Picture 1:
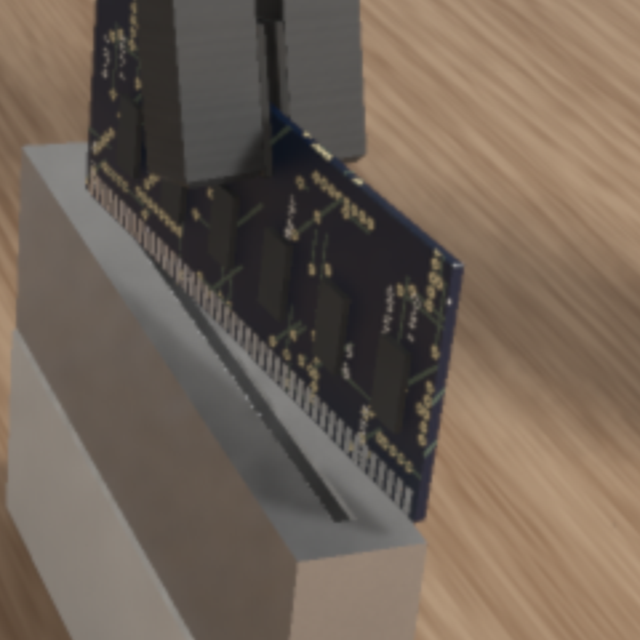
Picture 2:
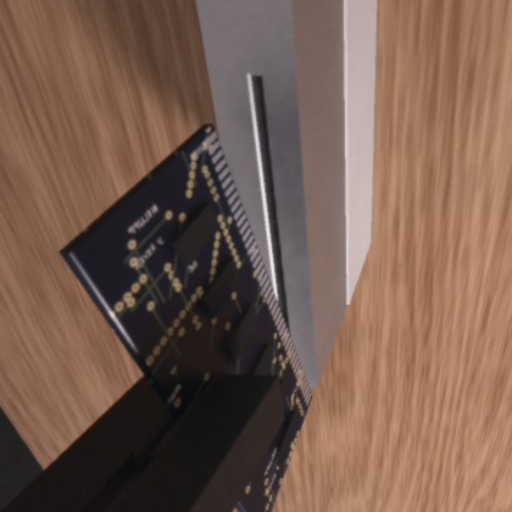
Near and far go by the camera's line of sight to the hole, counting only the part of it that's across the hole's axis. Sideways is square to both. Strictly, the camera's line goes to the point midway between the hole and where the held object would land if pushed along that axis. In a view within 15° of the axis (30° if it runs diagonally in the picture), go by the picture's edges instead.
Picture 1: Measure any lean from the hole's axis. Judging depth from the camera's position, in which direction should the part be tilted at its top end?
Away from the camera's position

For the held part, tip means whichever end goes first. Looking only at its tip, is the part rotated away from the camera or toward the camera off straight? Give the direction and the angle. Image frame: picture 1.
Away from the camera, 2°

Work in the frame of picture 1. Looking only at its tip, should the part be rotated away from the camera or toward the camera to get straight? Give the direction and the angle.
Toward the camera, 2°

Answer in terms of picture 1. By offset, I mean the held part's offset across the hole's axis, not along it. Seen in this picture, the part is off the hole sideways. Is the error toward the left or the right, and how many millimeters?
Toward the right, 2.7 mm

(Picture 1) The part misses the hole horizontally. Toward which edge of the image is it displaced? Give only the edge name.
right

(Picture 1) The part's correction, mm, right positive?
-2.7 mm

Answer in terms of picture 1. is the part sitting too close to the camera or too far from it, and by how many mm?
too close to the camera, 7.1 mm

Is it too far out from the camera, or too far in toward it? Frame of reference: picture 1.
Too far in toward the camera, 7.1 mm.

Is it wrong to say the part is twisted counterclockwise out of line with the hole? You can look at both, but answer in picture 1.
No
